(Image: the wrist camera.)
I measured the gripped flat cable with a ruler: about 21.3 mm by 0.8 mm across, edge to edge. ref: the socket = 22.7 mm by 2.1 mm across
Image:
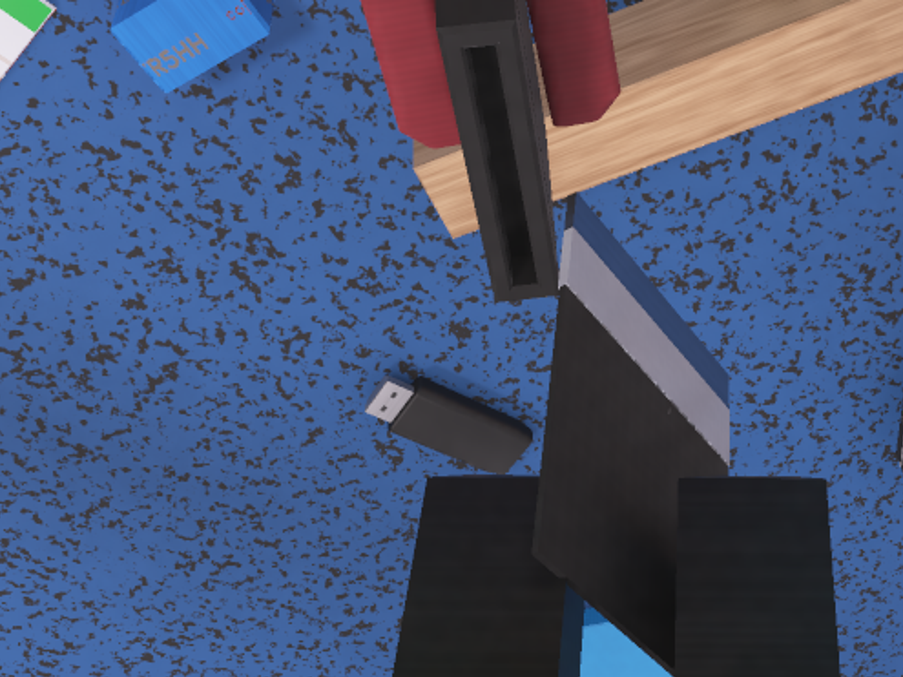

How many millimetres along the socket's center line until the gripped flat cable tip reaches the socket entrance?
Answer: 9 mm
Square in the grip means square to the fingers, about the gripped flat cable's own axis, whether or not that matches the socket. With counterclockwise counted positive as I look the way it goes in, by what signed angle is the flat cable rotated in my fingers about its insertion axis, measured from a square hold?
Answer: 32°
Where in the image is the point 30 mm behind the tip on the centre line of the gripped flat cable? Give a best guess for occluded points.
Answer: [641, 606]
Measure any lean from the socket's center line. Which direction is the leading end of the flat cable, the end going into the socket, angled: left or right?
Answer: right
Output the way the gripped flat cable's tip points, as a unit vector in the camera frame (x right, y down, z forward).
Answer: [0.01, -0.78, 0.62]
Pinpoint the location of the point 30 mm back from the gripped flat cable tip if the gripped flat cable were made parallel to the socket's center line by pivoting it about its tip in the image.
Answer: [701, 615]
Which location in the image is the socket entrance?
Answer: [504, 178]
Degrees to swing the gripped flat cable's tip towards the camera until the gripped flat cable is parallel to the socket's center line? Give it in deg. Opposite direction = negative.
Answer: +3
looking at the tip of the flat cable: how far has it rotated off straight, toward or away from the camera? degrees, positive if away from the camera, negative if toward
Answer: +3°
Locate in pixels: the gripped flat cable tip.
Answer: [653, 291]
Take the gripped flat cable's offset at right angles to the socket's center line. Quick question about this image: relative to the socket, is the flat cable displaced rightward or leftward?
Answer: It's displaced rightward.
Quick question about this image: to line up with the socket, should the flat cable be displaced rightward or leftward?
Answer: It should be displaced leftward.
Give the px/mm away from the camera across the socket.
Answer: 10.6
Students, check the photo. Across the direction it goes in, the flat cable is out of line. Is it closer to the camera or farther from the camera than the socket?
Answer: Farther
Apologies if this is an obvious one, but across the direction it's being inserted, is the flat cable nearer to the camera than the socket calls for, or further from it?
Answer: further
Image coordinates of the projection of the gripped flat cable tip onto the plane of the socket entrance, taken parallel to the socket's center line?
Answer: [642, 215]
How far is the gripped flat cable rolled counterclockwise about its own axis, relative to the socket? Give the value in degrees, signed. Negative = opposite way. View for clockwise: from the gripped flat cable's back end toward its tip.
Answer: +30
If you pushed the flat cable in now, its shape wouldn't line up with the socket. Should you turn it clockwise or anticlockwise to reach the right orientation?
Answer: Turn it clockwise.
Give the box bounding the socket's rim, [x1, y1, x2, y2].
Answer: [465, 47, 538, 288]
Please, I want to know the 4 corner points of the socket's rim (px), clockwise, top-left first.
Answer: [465, 50], [495, 47], [538, 285], [512, 288]
